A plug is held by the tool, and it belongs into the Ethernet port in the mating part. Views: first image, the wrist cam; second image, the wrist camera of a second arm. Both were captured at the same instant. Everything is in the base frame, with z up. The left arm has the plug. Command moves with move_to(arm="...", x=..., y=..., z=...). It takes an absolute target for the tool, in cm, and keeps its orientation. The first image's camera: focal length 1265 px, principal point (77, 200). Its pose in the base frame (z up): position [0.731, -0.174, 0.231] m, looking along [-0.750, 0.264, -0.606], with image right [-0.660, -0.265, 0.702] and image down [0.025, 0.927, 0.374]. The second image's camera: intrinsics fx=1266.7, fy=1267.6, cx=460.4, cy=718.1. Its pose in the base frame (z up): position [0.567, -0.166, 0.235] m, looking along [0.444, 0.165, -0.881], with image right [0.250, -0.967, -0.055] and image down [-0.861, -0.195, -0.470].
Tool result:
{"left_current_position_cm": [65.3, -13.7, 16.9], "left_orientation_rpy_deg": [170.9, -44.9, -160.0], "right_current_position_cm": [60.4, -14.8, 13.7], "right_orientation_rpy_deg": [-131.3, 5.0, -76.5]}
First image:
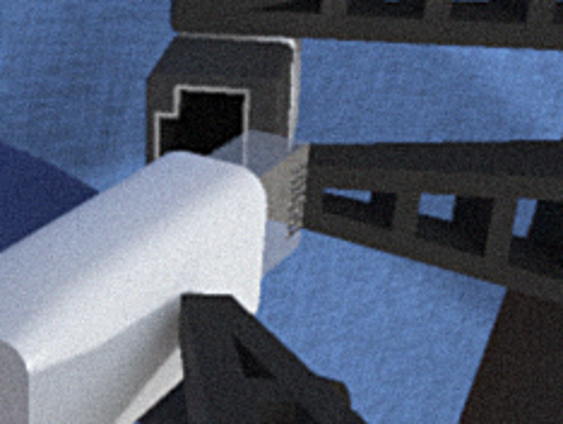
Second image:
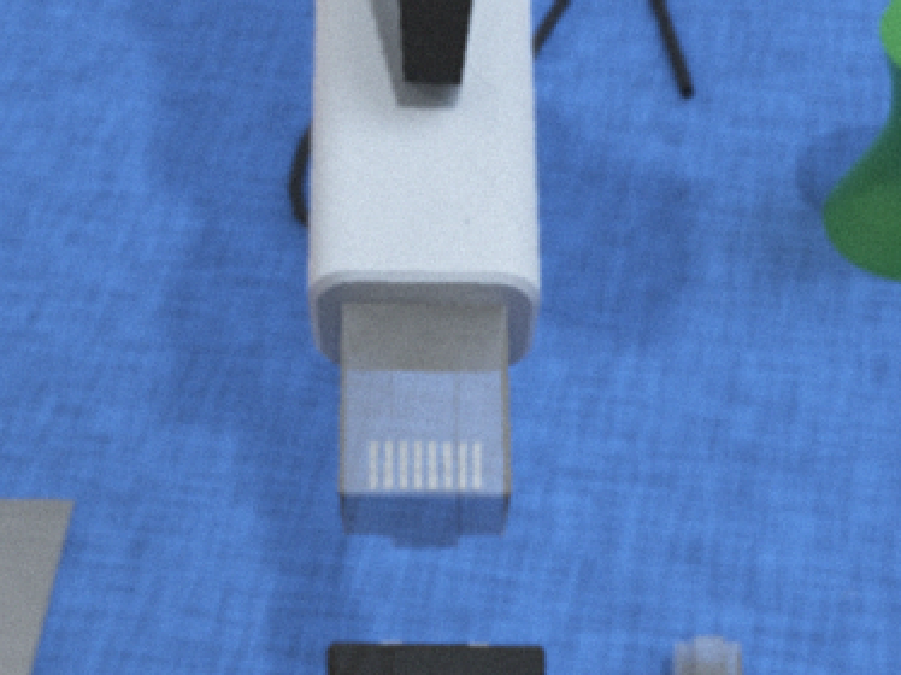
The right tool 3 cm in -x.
move_to(arm="right", x=57.4, y=-14.8, z=13.7)
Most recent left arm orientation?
[170.9, -44.9, -160.0]
